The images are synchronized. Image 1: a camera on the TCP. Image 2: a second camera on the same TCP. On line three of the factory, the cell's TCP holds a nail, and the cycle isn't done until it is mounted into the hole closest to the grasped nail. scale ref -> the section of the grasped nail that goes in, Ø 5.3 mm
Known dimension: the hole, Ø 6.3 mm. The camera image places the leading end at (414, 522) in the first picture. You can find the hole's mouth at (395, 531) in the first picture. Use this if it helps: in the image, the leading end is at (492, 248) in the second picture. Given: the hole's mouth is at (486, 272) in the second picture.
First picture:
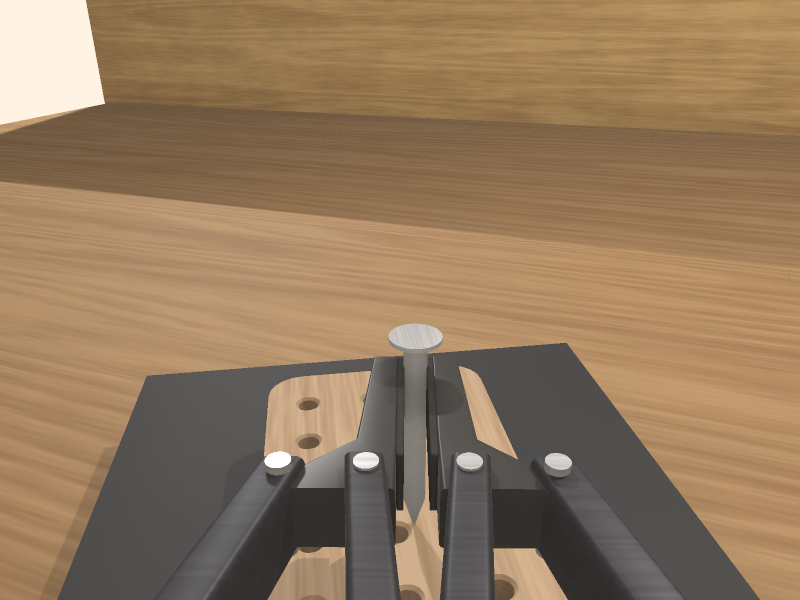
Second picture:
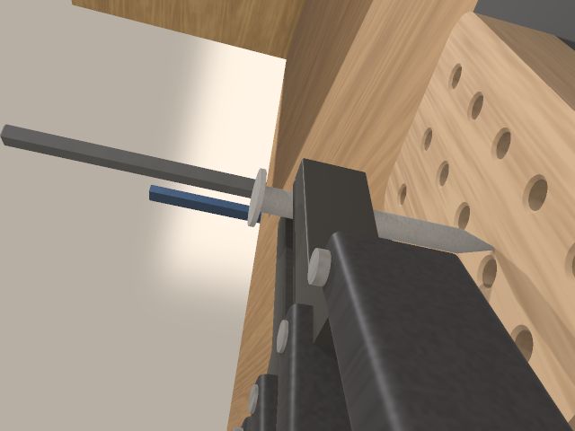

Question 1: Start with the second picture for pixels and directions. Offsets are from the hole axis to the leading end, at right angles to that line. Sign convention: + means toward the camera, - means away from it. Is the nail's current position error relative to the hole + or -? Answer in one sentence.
The error is +.
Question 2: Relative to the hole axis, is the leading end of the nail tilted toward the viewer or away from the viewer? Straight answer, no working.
away
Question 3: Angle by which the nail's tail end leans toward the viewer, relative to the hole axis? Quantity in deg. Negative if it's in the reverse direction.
+2
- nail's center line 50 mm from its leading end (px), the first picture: (415, 345)
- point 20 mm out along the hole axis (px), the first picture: (393, 464)
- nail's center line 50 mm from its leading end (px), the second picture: (266, 199)
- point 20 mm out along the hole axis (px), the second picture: (399, 254)
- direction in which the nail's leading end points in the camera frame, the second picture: [0.96, 0.20, 0.18]
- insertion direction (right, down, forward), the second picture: [0.97, 0.21, 0.15]
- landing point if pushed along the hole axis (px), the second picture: (493, 248)
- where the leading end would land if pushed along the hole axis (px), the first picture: (414, 523)
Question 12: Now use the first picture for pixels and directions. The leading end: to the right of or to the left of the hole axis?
right
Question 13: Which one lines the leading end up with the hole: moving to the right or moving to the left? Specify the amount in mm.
left, 4.6 mm
